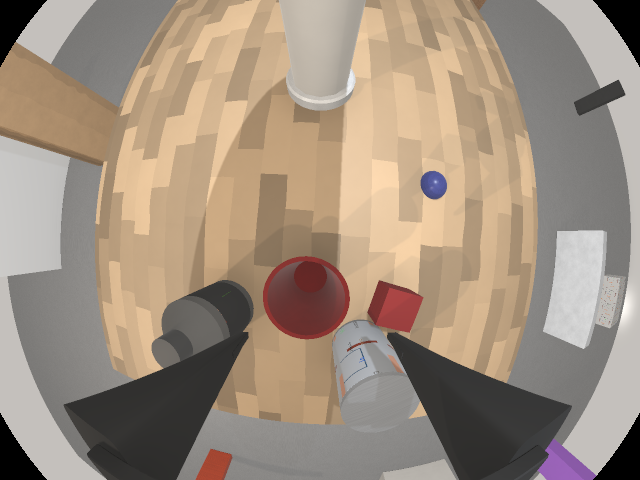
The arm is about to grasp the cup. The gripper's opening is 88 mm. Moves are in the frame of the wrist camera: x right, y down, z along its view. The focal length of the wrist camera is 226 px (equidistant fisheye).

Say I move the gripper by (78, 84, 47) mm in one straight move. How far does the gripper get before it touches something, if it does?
About 97 mm

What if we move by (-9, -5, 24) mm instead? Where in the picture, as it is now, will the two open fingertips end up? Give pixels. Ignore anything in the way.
(246, 314) and (366, 316)

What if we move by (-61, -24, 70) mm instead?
(210, 277) and (299, 280)

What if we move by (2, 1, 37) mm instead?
(264, 317) and (375, 317)

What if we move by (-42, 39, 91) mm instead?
(239, 331) and (320, 335)

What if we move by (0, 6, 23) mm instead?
(258, 330) and (377, 330)

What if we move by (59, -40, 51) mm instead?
(337, 265) and (435, 263)

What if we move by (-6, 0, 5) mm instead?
(242, 331) and (376, 332)

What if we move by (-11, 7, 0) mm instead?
(233, 342) and (369, 346)
